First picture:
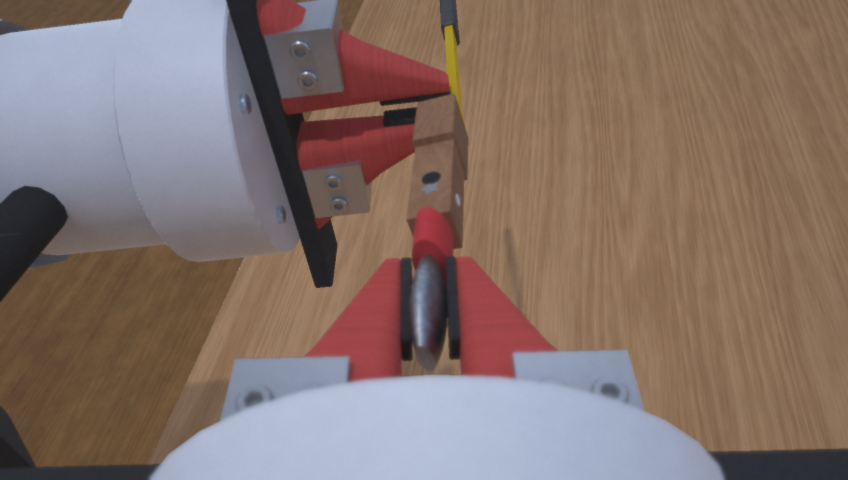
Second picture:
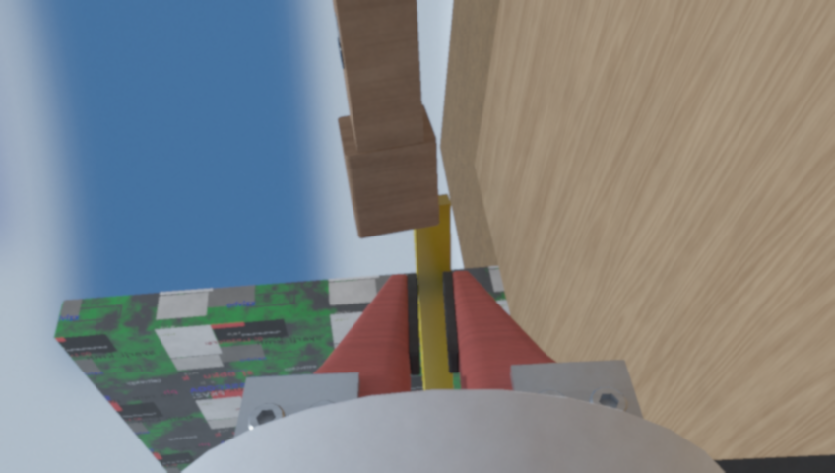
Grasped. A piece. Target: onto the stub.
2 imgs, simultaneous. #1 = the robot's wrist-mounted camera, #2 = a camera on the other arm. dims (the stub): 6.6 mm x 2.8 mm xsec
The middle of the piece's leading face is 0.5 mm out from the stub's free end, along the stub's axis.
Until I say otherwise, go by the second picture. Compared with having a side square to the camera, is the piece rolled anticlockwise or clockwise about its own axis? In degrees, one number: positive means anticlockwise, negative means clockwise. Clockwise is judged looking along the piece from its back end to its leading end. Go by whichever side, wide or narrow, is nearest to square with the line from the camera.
6

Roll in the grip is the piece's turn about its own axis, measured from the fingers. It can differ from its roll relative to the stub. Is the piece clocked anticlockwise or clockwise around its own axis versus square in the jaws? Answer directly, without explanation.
anticlockwise

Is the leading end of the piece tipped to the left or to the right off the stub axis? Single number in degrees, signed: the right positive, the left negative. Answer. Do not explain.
0

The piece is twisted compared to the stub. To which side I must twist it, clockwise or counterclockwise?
Clockwise

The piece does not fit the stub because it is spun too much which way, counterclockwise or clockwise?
counterclockwise

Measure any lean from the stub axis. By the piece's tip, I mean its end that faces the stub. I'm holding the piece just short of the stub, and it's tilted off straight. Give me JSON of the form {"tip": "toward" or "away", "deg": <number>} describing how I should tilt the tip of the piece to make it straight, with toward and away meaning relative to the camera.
{"tip": "toward", "deg": 3}

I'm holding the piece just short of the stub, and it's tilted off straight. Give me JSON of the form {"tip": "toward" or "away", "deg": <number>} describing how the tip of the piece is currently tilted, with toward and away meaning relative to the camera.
{"tip": "away", "deg": 3}
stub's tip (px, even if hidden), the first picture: (458, 139)
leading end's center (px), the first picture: (443, 121)
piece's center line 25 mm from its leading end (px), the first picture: (438, 179)
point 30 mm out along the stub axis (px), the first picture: (463, 212)
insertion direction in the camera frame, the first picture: [0.00, -0.65, 0.76]
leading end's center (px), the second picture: (394, 213)
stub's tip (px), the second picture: (430, 201)
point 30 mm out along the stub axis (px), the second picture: (424, 38)
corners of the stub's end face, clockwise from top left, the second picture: (410, 198), (447, 193), (451, 203), (413, 209)
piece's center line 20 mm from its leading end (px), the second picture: (384, 115)
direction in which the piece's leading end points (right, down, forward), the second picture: [0.05, 0.69, 0.73]
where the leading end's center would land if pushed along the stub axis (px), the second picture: (394, 215)
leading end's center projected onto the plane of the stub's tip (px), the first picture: (443, 120)

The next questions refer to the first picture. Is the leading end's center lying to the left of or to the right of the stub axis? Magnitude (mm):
3 mm left
